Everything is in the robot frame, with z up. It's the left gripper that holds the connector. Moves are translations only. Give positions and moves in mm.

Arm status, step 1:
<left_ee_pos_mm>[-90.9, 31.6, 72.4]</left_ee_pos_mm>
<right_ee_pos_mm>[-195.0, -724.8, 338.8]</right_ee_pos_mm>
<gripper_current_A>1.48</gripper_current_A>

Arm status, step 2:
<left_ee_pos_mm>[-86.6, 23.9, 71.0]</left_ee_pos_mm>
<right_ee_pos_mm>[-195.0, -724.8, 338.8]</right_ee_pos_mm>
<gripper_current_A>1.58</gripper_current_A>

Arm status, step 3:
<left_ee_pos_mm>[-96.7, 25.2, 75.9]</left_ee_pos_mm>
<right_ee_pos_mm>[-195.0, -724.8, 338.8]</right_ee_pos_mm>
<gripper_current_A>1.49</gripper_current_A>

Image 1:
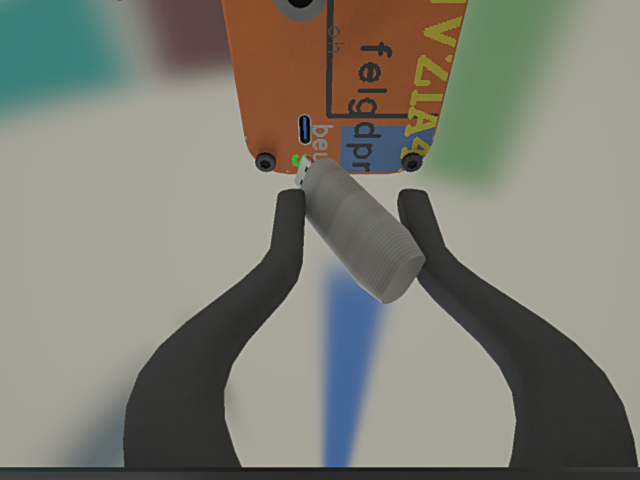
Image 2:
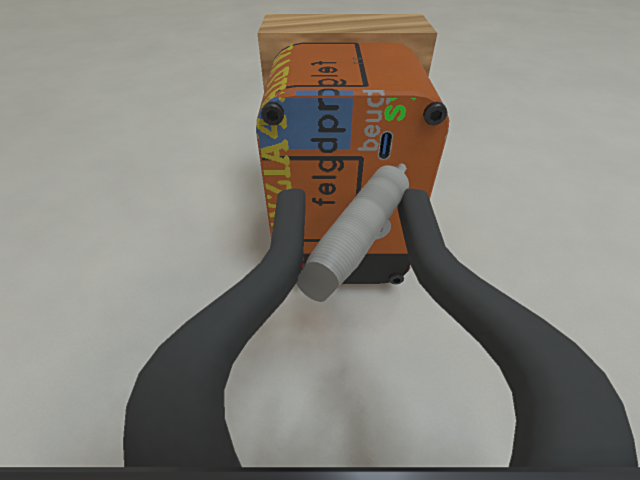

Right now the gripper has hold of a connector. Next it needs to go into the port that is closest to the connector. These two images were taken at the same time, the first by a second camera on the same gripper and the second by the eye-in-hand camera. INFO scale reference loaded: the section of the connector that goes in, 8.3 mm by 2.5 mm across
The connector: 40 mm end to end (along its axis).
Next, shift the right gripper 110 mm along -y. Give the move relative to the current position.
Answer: [0.0, -110.0, 0.0]

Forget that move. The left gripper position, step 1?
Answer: [-90.9, 31.6, 72.4]

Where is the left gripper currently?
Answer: [-96.7, 25.2, 75.9]
